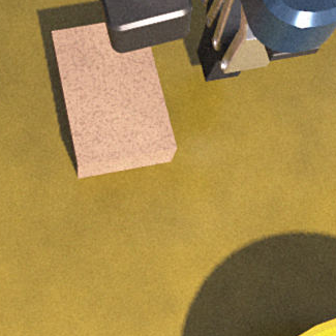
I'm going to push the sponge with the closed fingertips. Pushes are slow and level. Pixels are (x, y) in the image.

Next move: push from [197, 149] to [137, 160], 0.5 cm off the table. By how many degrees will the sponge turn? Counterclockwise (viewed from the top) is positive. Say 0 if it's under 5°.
-25
